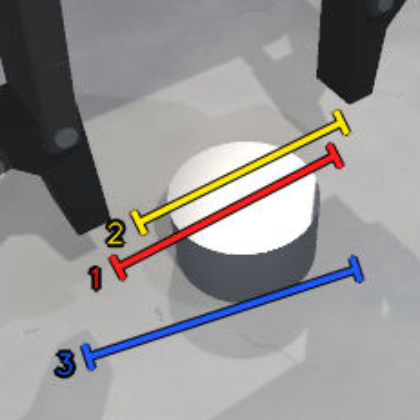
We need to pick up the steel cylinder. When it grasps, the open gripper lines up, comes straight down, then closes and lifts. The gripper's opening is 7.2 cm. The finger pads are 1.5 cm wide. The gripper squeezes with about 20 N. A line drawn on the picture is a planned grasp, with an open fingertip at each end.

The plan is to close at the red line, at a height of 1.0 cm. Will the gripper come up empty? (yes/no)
no
